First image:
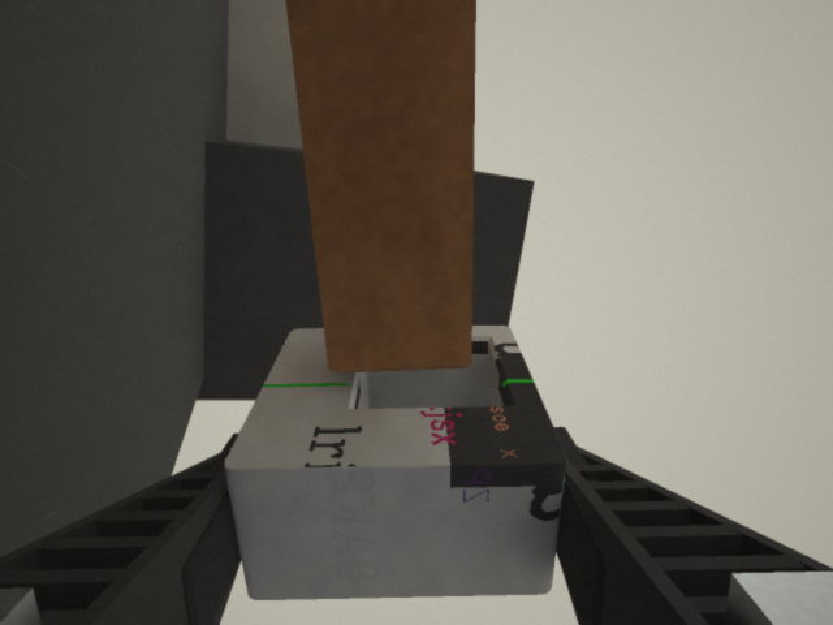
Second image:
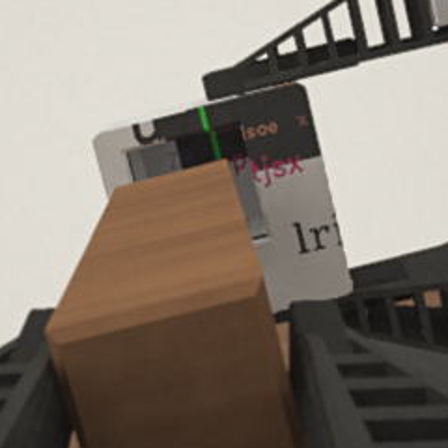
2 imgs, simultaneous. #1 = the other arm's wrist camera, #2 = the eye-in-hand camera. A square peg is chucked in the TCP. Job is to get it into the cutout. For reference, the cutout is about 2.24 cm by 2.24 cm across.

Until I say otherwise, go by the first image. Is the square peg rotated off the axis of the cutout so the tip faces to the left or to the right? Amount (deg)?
1° right

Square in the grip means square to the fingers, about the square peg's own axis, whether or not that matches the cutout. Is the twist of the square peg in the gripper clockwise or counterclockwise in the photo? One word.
counterclockwise

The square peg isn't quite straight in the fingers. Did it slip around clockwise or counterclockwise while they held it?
It slipped around counterclockwise, 13 degrees.

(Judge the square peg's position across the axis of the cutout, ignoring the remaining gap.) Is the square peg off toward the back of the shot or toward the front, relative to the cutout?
Toward the back

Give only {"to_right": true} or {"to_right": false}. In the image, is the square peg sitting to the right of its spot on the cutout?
{"to_right": false}

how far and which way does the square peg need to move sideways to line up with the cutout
4.5 mm right

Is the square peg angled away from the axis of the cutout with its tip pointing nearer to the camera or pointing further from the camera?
Further

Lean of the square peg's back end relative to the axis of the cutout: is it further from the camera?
No
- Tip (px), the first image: [401, 341]
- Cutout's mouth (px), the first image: [429, 367]
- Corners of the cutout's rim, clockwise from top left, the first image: [365, 339], [488, 337], [510, 403], [353, 406]
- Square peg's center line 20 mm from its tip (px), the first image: [395, 223]
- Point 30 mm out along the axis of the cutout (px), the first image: [428, 179]
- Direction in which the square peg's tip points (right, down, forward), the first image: [0.03, 0.91, 0.41]
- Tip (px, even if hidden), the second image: [185, 226]
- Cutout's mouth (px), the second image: [197, 195]
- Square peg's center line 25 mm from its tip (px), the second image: [184, 265]
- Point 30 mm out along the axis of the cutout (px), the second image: [191, 234]
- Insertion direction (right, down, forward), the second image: [0.02, -0.13, 0.99]
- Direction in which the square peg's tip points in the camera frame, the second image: [-0.02, -0.14, 0.99]
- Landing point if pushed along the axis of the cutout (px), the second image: [186, 222]
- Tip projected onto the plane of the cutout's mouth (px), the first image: [401, 358]

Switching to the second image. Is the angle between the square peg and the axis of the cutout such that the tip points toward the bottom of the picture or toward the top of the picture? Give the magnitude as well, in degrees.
1° up
